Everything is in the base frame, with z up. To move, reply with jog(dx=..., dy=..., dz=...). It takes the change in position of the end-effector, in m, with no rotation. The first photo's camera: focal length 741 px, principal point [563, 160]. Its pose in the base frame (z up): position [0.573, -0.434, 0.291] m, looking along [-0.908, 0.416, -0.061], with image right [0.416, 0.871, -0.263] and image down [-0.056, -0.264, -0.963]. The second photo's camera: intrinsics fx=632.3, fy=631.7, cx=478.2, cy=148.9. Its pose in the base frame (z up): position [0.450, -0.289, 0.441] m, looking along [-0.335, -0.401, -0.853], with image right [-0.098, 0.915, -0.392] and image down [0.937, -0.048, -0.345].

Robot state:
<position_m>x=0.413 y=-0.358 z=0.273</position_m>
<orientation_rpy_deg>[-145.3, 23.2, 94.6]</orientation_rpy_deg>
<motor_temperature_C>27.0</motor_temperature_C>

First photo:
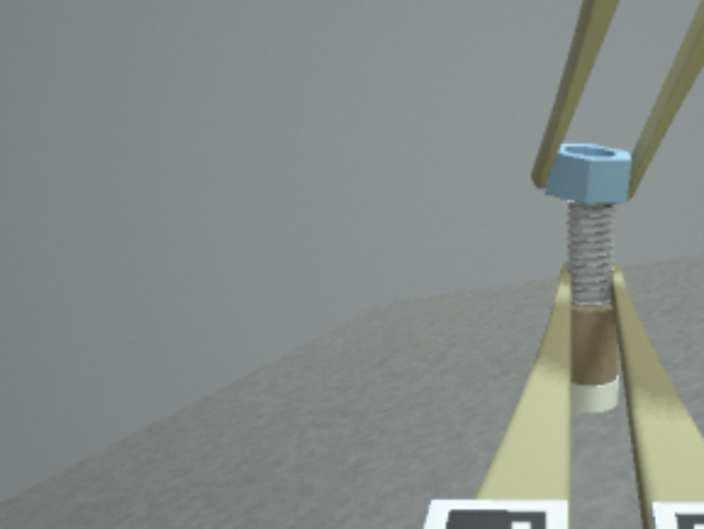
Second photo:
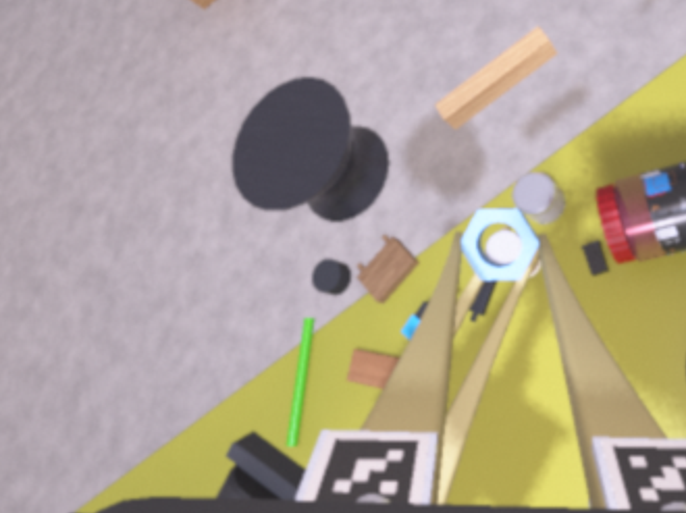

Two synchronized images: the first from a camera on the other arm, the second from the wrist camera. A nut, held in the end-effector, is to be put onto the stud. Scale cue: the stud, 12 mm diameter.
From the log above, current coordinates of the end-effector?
x=0.413 y=-0.358 z=0.273
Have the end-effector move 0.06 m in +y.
jog(dx=0.000, dy=0.060, dz=0.000)
